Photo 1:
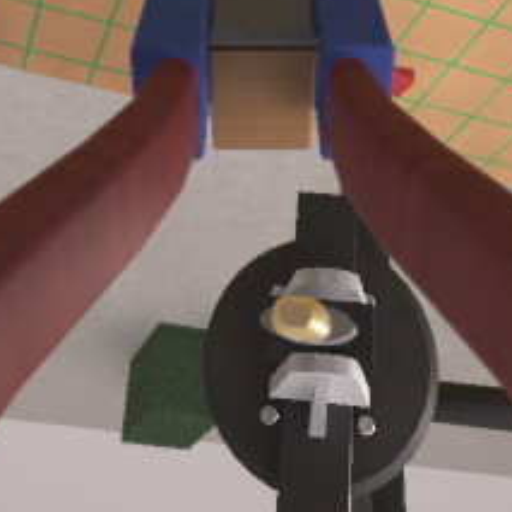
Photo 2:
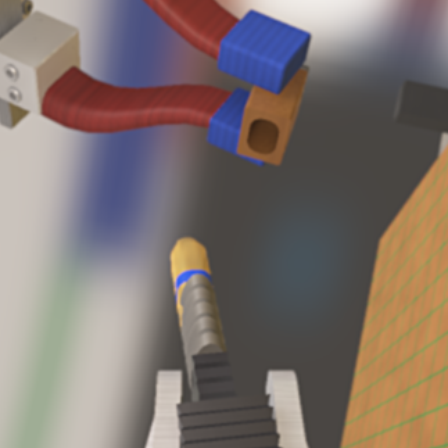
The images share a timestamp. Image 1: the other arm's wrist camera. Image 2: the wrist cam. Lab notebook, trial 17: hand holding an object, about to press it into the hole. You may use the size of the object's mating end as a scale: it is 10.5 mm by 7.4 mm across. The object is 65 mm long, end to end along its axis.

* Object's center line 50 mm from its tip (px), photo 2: x=219, y=431
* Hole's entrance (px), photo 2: x=262, y=136
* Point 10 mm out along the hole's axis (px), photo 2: x=253, y=161
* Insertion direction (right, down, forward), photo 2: [0.28, -0.80, 0.52]
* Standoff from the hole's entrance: 49.9 mm
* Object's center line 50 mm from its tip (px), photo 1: x=319, y=330
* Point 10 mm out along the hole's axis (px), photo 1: x=262, y=158
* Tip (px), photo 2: x=186, y=248
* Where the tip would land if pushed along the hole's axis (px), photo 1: x=304, y=150
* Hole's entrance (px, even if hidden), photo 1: x=262, y=119
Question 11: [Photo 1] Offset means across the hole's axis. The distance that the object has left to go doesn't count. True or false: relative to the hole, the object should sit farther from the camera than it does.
True
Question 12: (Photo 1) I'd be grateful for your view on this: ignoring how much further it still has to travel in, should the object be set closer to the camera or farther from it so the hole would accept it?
farther
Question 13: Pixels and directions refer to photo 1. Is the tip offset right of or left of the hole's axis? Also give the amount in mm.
Right, 6.7 mm
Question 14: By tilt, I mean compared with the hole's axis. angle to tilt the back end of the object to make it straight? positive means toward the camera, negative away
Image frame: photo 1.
+23°
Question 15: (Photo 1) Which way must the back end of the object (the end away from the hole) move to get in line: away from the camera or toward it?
Toward it
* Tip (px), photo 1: x=295, y=314
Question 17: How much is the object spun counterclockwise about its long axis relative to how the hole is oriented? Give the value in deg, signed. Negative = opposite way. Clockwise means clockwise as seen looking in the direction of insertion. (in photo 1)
+7
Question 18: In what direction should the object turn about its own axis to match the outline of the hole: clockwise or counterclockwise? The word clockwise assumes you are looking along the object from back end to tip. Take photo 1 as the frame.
Clockwise
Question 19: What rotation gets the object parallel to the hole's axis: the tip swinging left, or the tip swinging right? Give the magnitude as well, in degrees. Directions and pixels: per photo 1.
Right, 8 deg
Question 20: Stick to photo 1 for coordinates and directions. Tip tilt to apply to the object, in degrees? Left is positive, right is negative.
-8°
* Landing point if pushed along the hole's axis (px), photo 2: x=243, y=110
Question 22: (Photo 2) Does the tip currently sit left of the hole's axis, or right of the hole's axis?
Left
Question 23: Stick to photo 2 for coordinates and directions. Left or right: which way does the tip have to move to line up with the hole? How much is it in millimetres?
Right, 7.2 mm
